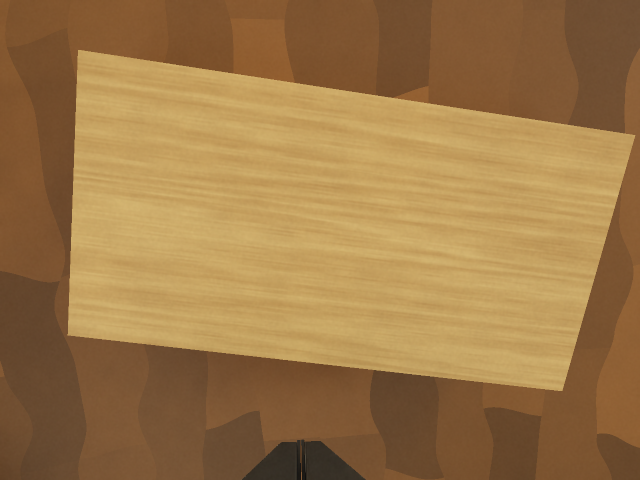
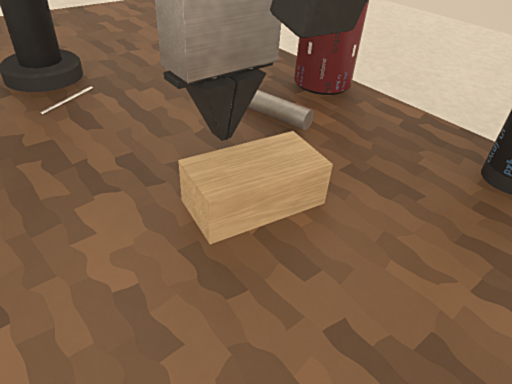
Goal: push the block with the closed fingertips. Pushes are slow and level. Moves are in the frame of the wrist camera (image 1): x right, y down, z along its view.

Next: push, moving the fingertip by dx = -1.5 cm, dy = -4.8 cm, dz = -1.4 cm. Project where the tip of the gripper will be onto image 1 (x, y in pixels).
(228, 271)

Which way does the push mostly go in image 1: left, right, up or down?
up

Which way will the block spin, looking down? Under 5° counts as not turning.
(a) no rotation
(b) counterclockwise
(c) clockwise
c
